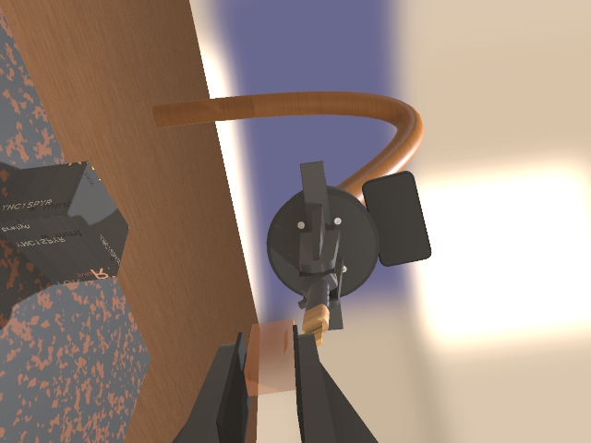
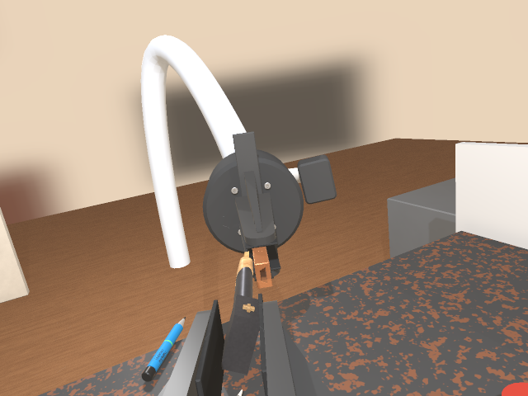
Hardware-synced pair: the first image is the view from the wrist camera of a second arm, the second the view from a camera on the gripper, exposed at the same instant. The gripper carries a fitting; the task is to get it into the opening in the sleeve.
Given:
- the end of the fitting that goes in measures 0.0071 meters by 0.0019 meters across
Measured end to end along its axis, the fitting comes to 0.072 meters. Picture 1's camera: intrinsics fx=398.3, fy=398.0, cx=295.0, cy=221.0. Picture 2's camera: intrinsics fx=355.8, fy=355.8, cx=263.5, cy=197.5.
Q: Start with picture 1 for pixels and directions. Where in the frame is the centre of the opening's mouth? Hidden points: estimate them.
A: (274, 331)
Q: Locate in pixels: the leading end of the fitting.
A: (313, 345)
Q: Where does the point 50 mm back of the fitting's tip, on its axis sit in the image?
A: (318, 294)
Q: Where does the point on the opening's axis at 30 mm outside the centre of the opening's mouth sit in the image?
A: (276, 297)
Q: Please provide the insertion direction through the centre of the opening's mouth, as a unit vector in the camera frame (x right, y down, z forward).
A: [0.03, 0.17, -0.99]
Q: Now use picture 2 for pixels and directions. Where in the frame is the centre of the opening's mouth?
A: (263, 275)
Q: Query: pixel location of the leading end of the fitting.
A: (245, 257)
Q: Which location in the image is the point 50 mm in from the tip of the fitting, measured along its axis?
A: (242, 307)
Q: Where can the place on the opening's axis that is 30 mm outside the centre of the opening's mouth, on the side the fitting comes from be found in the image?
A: (269, 311)
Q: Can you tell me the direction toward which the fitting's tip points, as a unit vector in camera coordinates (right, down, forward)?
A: [-0.03, -0.16, 0.99]
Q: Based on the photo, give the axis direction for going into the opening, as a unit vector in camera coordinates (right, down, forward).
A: [-0.08, -0.26, 0.96]
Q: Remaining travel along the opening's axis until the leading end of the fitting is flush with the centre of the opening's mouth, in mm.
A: 1.7 mm
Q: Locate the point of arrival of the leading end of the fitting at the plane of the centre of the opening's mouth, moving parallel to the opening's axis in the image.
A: (245, 256)
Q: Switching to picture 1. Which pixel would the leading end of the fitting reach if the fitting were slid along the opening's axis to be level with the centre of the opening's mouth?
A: (314, 347)
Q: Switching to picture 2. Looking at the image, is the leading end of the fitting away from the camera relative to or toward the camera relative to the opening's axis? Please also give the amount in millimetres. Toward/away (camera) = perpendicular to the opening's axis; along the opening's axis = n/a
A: toward, 11.6 mm
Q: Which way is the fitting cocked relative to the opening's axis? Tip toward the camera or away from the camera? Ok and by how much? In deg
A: away, 6°
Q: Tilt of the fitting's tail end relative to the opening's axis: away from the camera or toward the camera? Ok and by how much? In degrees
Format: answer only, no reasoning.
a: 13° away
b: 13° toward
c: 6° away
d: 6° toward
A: d
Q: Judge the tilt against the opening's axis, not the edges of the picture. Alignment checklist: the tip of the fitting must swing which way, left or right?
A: left
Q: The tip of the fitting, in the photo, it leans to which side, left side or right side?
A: right
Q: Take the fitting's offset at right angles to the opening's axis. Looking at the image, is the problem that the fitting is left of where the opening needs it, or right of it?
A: It's left of it.
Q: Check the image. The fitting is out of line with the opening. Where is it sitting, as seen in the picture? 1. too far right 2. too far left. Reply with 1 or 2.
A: 2
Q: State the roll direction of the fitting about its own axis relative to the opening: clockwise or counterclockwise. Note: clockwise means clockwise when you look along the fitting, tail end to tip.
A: clockwise
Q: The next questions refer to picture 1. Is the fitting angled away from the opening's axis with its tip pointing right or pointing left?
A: left
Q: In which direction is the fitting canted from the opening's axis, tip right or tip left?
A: left
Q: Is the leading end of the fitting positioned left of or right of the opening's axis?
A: right
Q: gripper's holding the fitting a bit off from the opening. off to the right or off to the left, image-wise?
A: to the right
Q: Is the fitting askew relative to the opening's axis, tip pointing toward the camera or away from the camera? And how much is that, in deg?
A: toward, 1°
